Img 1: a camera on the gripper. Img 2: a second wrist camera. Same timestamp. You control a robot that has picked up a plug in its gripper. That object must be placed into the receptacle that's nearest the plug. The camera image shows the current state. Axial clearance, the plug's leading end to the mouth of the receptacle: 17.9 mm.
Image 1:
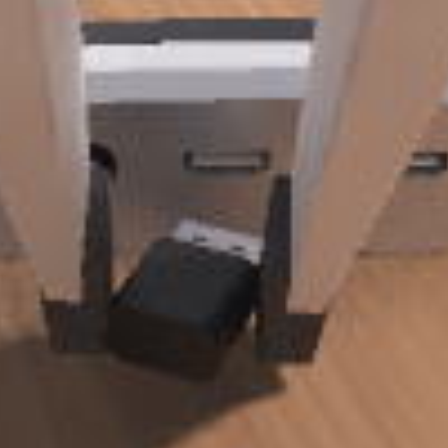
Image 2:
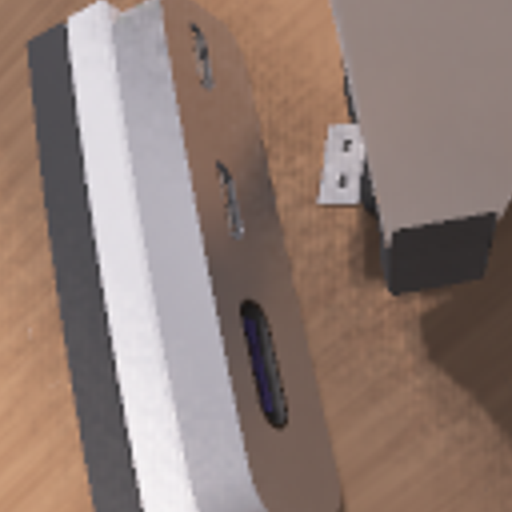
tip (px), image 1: (226, 241)
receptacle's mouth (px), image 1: (227, 164)
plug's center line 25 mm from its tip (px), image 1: (164, 334)
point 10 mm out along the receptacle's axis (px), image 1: (227, 197)
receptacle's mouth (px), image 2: (230, 201)
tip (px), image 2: (328, 168)
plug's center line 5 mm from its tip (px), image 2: (354, 167)
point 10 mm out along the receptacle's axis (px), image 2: (279, 180)
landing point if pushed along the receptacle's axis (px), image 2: (240, 205)
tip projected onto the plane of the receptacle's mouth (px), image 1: (226, 180)
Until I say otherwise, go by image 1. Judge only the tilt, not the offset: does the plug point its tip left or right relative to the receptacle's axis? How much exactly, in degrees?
right, 20°
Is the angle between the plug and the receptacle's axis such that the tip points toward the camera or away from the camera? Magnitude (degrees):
away, 2°
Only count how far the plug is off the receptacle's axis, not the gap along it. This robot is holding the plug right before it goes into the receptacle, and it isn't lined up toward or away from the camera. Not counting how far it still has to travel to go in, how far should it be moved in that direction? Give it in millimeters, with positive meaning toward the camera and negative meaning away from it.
+3.2 mm
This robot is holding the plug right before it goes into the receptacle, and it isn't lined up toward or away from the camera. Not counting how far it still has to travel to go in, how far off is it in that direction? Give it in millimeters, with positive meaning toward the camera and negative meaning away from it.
-3.2 mm
